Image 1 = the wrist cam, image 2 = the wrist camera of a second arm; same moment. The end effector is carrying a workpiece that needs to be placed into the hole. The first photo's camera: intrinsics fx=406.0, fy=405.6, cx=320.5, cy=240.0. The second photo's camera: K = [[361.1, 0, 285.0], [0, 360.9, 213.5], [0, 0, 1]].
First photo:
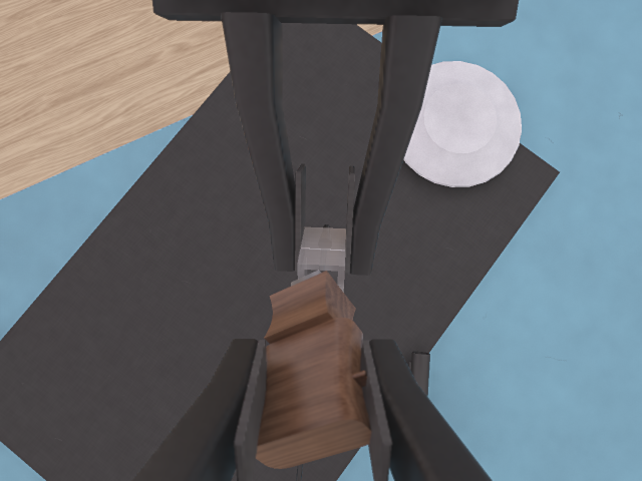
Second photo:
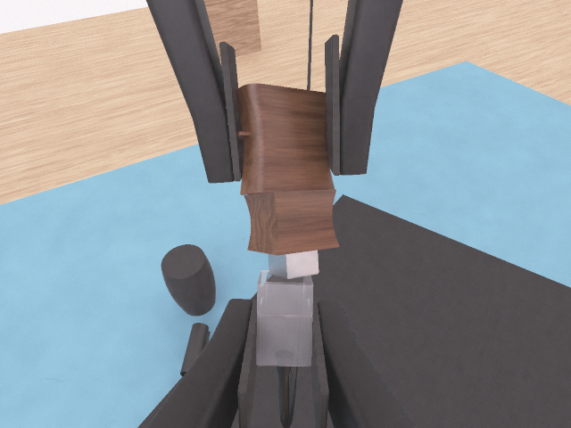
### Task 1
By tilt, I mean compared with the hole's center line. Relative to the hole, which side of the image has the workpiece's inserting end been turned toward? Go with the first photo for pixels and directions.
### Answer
Left
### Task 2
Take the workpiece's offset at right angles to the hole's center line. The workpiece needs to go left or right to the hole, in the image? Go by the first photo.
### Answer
Right
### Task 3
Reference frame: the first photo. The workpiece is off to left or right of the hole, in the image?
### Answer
Left
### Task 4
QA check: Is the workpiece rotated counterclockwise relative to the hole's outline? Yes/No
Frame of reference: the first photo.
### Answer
Yes
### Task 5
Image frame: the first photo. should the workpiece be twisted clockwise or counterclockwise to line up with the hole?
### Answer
clockwise
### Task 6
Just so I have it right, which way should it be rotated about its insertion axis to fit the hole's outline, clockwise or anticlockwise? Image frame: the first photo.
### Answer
Clockwise
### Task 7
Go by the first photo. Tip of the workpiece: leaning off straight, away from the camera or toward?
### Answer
Toward
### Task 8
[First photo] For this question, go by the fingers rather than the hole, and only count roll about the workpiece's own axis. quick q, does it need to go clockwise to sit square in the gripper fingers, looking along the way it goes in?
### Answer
yes
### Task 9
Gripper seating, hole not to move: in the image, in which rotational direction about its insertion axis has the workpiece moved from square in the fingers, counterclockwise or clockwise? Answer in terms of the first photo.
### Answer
Counterclockwise
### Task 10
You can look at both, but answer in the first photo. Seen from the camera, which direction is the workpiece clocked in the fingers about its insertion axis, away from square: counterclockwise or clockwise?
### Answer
counterclockwise
